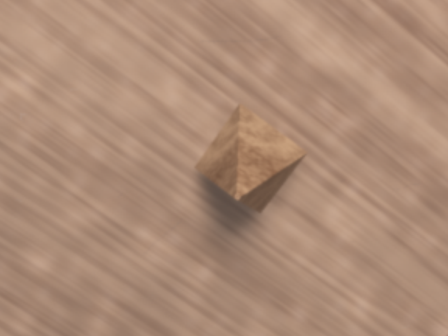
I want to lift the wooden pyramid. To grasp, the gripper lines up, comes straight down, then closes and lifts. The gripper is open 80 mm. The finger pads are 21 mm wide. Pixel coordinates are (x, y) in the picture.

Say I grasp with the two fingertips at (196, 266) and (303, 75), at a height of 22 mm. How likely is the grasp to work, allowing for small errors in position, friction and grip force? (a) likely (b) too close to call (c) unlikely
a
